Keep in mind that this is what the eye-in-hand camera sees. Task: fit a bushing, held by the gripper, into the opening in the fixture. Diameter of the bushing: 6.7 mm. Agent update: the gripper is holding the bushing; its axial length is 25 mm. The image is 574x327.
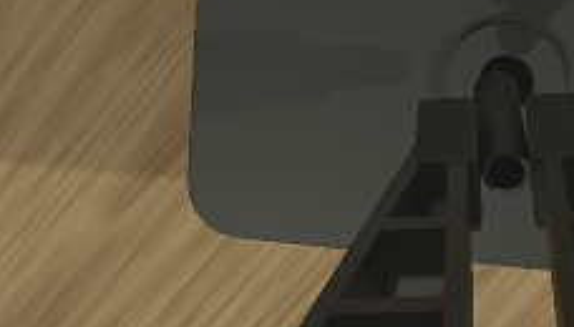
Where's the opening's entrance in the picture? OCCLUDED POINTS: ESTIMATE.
(505, 82)

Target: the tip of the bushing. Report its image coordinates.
(495, 90)

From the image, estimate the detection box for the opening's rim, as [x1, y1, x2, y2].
[478, 56, 532, 109]

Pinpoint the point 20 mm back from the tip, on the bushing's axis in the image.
(504, 154)

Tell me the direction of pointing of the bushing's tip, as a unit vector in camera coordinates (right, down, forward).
[0.04, -0.30, 0.95]

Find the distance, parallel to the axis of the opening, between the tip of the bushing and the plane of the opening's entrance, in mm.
Unclear when looking along the axis: about 0 to 18 mm. A look from the side would help.

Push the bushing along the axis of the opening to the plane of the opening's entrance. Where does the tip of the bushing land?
(497, 78)

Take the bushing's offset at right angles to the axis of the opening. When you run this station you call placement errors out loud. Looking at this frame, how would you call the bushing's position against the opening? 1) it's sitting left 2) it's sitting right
1

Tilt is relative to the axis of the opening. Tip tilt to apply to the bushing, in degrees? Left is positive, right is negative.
-5.3°

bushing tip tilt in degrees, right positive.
-5.3

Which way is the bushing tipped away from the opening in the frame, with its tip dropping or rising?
rising

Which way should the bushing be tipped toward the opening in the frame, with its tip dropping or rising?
dropping
